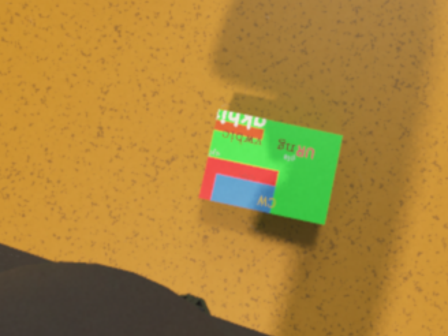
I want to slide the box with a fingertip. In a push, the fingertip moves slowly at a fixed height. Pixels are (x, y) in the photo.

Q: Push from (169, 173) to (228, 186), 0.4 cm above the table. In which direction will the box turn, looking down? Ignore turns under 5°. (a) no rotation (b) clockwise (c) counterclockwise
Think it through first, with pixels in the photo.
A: In the photo, it goes mostly right.
The center of mass is at (272, 166).
The push's line passes below the center of mass.
Pushing right, below the center of mass, turns it counterclockwise.
Answer: c
